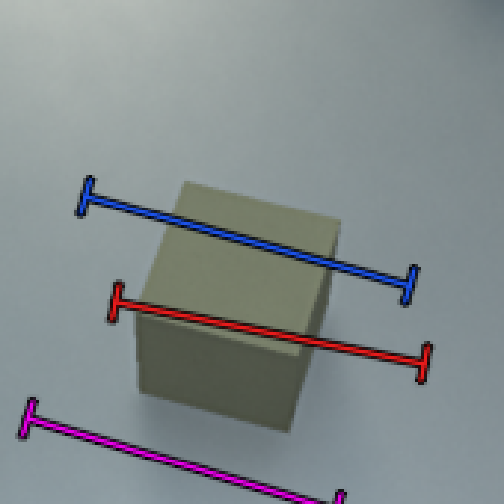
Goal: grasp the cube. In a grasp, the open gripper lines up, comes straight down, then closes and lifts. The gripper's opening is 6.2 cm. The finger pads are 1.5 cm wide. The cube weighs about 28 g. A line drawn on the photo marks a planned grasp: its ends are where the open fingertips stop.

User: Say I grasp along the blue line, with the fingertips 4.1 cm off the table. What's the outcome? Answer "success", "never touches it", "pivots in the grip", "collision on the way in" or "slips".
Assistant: never touches it
